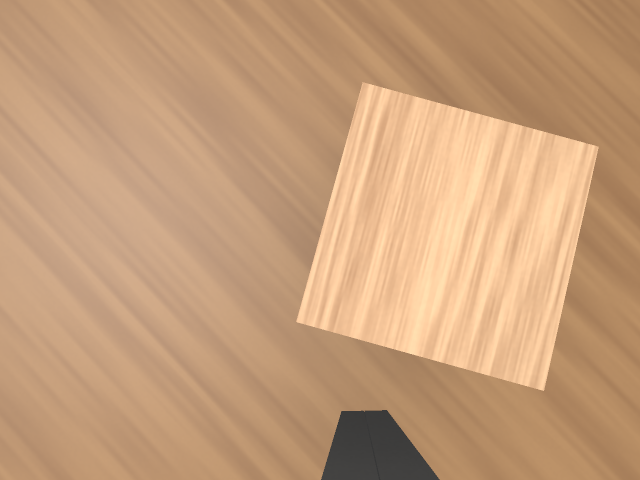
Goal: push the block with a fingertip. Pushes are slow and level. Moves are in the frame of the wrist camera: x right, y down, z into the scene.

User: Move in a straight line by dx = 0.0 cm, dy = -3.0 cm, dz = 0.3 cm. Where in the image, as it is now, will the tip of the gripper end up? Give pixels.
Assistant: [362, 287]

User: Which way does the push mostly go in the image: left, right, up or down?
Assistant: up

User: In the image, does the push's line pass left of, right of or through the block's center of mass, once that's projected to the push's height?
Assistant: Left of it

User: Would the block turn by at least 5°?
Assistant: Yes
